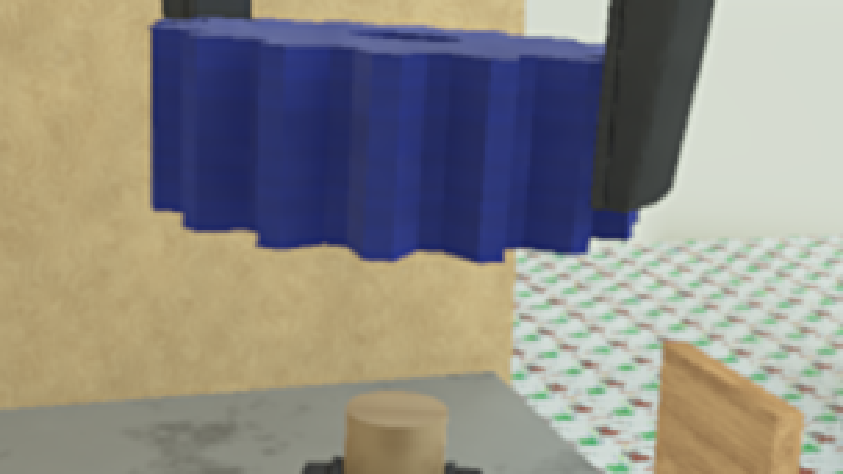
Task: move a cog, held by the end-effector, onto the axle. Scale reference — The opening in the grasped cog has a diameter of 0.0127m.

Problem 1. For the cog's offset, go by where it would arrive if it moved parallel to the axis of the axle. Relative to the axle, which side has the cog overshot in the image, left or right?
Left
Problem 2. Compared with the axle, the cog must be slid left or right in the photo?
Right
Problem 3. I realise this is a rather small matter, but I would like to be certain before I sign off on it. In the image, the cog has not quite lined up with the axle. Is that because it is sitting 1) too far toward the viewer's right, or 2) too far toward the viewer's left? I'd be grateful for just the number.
2
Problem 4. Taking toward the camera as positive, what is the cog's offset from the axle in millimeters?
1.5 mm
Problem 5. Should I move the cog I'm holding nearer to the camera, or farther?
I should move it farther.
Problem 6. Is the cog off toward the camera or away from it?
toward
